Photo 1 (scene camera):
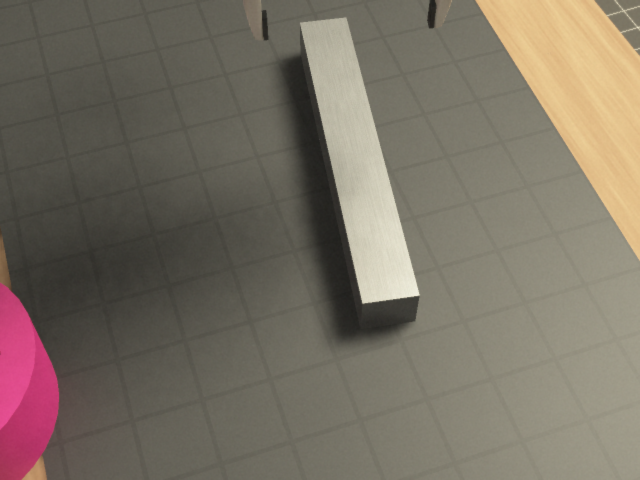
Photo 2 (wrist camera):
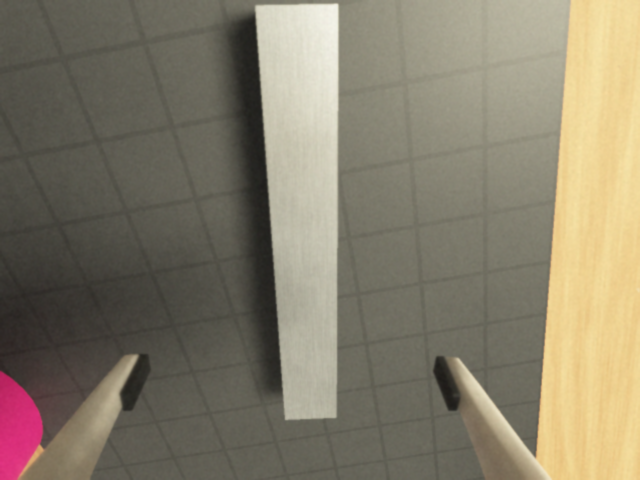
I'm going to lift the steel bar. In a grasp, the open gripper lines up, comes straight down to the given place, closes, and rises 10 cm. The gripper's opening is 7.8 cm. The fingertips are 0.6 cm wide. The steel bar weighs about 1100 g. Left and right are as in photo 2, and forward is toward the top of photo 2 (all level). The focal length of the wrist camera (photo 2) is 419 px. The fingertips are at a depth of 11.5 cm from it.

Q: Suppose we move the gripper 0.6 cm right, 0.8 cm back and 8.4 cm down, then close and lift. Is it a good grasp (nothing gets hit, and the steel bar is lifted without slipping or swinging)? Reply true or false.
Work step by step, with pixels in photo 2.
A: Open fingertips: [225, 247] and [393, 250]
Their height above the table: 1.6 cm
Way in: clear.
The fingers overlap it by 0.9 cm from their tips.
Width at the pads: 2.8 cm
Once gripped, the pads press on it head-on.
Weight: about 1100 g
Center of mass: [305, 247], 0.1 cm horizontally from the middle of where it's gripped
The pads can hold that.
Answer: true

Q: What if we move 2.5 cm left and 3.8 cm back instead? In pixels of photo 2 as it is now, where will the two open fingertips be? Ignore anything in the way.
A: [91, 458] and [343, 457]

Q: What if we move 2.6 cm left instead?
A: [50, 363] and [340, 365]

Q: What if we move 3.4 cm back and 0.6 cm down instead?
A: [174, 430] and [416, 430]

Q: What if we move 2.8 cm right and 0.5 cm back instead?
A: [256, 372] and [529, 374]
